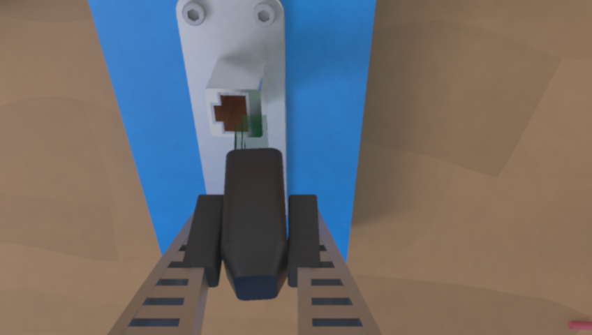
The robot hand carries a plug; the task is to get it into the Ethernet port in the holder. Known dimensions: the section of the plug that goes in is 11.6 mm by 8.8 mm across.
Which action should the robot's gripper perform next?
Swing the plug's tail end 8.0° left and 7.9° to the near side, pivoting on its tip. Move the plug 6.7 mm left and 2.0 mm to the near side. Then push it straight in.
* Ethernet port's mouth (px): [234, 113]
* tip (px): [255, 130]
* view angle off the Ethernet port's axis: 33.9°
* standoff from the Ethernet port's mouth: 2.3 mm
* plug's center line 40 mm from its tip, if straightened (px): [234, 237]
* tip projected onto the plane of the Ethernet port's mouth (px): [256, 125]
